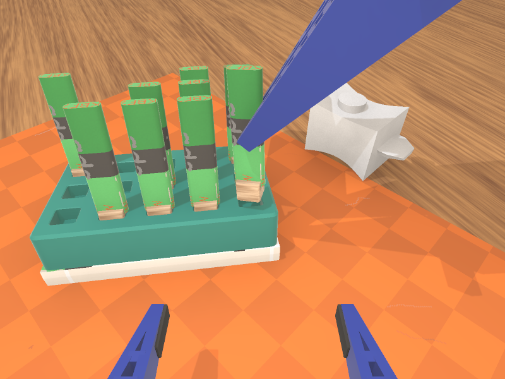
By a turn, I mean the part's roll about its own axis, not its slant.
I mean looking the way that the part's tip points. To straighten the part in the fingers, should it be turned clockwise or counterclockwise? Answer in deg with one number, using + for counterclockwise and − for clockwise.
2.7
